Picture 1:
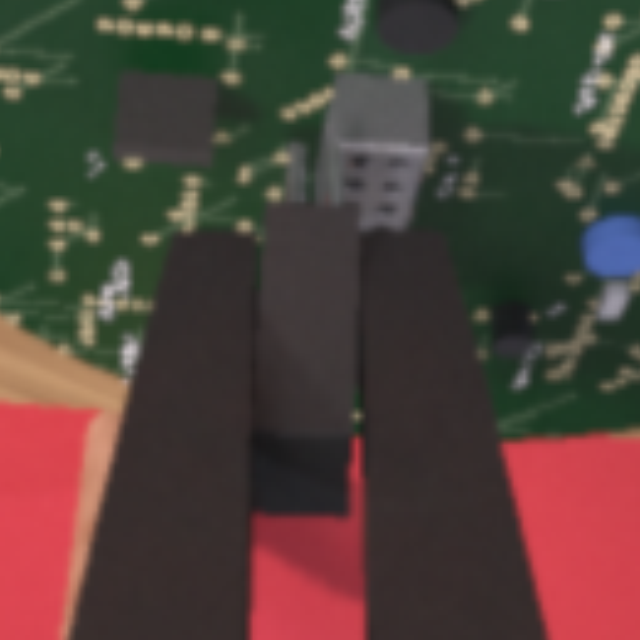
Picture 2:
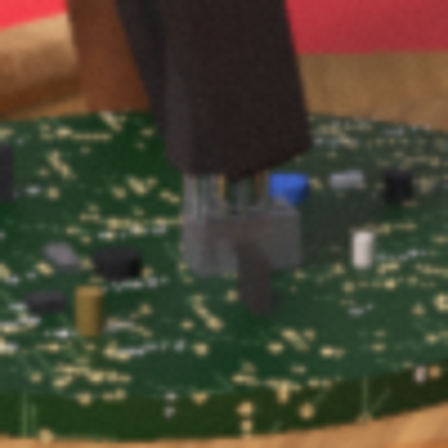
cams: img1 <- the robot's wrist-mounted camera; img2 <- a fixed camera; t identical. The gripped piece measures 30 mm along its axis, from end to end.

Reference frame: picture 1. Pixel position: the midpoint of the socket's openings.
x=371, y=198
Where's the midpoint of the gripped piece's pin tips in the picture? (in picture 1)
x=316, y=183
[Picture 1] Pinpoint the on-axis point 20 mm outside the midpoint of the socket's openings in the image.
x=375, y=387
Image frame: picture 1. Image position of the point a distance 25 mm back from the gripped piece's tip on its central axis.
x=304, y=429
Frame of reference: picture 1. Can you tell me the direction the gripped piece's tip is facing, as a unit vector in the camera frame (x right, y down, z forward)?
[0.04, -0.72, 0.69]
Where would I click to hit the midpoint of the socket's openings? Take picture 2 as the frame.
x=240, y=208
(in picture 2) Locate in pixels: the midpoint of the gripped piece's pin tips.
x=227, y=211
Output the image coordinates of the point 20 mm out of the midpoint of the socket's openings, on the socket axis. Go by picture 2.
x=238, y=74
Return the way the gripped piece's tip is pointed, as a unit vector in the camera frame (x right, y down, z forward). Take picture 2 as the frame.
[-0.03, 0.95, 0.32]
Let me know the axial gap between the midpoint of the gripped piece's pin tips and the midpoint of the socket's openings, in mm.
1.5 mm
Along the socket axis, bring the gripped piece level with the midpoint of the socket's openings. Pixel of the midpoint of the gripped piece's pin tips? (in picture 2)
x=227, y=222
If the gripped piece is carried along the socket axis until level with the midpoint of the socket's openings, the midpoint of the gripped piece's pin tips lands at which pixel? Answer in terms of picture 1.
x=316, y=170
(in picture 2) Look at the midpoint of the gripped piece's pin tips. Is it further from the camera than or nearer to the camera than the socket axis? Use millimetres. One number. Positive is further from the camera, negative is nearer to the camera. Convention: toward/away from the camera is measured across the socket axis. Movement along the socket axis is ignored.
-6.4
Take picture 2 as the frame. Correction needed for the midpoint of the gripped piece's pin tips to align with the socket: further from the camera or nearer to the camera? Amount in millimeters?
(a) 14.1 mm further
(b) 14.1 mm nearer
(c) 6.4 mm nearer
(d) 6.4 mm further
d
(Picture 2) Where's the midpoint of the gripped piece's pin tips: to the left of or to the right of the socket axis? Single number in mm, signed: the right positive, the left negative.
-1.9
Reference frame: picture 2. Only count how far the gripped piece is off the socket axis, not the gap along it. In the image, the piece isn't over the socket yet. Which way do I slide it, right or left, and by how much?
Right, 1.9 mm
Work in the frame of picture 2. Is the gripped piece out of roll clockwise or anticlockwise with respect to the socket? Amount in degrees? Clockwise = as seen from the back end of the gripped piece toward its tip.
anticlockwise, 7 degrees
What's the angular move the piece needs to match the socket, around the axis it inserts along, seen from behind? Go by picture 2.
7 degrees clockwise
